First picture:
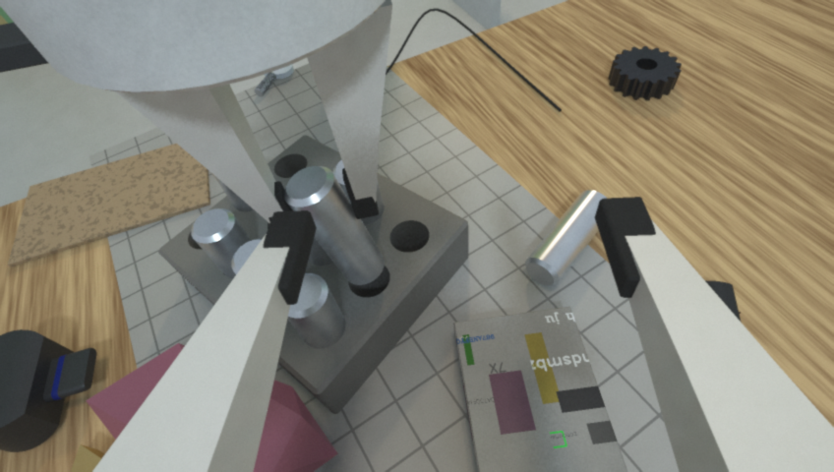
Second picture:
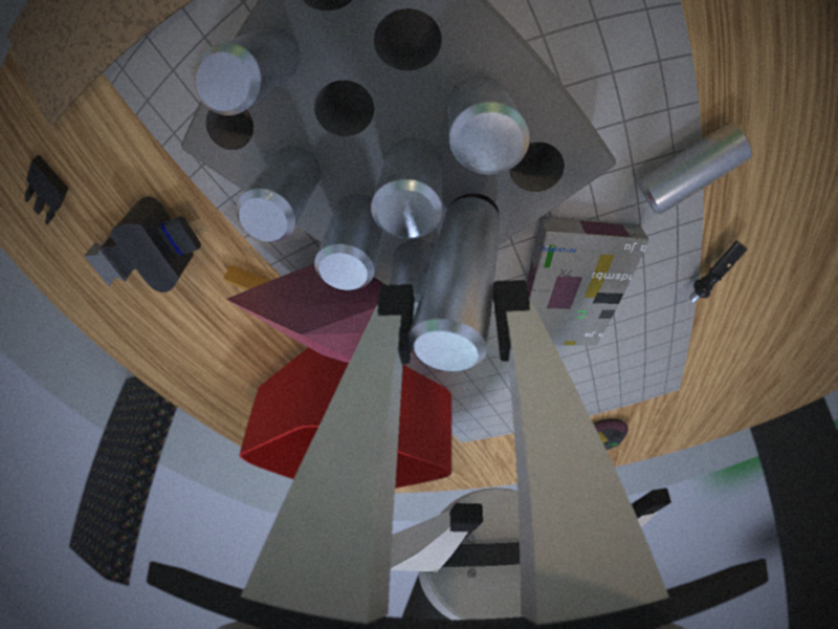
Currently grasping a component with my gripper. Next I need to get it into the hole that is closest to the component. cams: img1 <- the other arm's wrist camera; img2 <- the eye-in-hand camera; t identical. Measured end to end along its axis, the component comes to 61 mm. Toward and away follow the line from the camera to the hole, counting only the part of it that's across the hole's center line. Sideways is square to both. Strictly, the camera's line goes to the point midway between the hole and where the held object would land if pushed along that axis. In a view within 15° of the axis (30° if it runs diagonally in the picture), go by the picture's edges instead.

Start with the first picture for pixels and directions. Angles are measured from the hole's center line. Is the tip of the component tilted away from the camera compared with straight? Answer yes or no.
no

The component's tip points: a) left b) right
b

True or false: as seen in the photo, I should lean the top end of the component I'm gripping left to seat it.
False

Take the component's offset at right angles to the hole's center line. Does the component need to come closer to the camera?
Yes.
